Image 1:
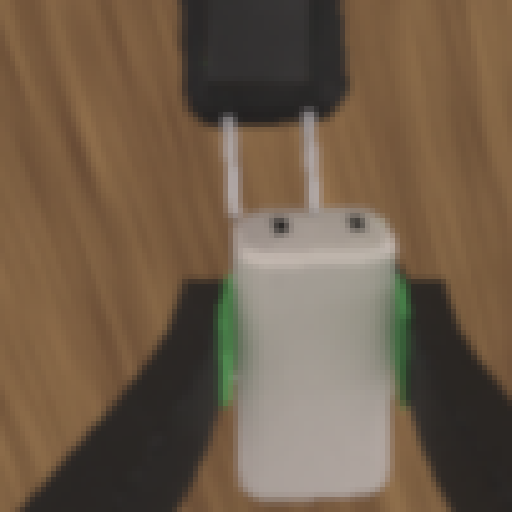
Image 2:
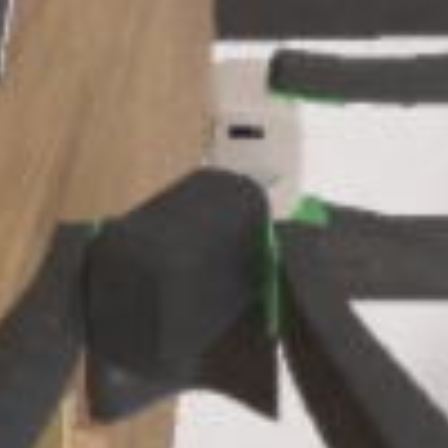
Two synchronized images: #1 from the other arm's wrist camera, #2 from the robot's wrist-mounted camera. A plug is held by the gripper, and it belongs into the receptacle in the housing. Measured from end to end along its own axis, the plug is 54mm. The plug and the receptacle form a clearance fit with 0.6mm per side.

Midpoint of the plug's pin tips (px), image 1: [274, 217]
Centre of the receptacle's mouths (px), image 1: [318, 224]
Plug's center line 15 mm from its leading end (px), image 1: [268, 126]
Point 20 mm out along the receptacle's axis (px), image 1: [319, 107]
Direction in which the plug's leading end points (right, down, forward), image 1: [0.07, 0.99, -0.16]
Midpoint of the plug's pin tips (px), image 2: [266, 200]
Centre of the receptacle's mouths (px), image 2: [245, 161]
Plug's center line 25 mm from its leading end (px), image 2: [210, 245]
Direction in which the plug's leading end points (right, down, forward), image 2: [0.48, -0.28, 0.83]
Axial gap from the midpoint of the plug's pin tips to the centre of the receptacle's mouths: 3.3 mm
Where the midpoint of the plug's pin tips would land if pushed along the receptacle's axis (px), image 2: [265, 194]
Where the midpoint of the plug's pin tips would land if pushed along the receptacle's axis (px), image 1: [274, 236]

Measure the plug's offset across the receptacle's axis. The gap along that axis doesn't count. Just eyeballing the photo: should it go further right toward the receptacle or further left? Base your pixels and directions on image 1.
It should go further right.

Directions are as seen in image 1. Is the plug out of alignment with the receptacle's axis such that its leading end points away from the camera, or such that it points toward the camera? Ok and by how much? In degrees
29 degrees toward

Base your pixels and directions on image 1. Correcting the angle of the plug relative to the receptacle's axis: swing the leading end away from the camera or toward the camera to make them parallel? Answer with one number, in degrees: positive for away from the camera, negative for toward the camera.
29

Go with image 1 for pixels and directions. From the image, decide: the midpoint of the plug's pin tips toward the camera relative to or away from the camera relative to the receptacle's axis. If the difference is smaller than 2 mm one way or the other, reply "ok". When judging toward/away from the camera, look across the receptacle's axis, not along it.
Toward

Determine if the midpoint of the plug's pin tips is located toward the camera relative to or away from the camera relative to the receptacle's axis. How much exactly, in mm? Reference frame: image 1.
5.1 mm toward

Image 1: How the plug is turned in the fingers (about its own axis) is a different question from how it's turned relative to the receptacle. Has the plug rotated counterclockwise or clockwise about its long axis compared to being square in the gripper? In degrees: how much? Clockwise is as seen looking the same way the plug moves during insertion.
0 degrees
